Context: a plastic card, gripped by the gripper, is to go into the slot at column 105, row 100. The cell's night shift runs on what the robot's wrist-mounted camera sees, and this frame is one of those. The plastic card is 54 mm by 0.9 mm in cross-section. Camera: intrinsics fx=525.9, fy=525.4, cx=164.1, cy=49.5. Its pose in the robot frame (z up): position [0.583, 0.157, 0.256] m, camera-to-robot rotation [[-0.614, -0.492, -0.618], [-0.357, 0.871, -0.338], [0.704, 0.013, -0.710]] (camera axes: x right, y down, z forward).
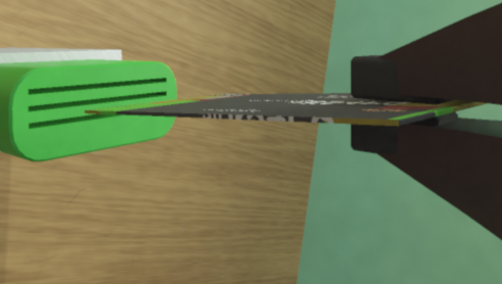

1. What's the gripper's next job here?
Swing the plastic card's tail end 4 deg down in the image and 5 deg away from the camera, pivoting on its tip. Shift the plastic card 1.4 mm down in the image and 6.9 mm towards the camera. Then guide it straight in.

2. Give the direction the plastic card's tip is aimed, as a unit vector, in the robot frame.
[-0.11, 0.04, -0.99]

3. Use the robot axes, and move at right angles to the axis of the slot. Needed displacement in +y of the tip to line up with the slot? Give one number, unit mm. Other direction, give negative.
3.7

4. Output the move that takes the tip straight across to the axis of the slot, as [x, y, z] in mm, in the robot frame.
[6.0, 3.7, 0.0]

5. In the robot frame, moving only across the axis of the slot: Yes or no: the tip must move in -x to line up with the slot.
No
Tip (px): (160, 102)
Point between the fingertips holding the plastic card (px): (363, 101)
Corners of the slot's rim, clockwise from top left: (30, 105), (165, 91), (165, 95), (30, 111)
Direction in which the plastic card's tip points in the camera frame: [-0.65, 0.07, 0.76]
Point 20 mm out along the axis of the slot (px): (148, 105)
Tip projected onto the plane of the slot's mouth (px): (122, 98)
